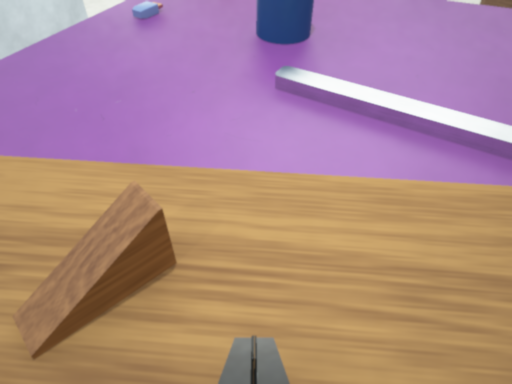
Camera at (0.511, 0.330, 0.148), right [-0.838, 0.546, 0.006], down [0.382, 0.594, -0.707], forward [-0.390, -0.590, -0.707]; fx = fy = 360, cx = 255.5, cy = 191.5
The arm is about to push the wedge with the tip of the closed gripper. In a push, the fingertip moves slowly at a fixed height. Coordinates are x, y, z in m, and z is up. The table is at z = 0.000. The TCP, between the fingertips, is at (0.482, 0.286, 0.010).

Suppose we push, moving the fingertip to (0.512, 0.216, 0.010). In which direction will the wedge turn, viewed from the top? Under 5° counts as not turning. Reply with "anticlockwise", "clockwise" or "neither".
anticlockwise
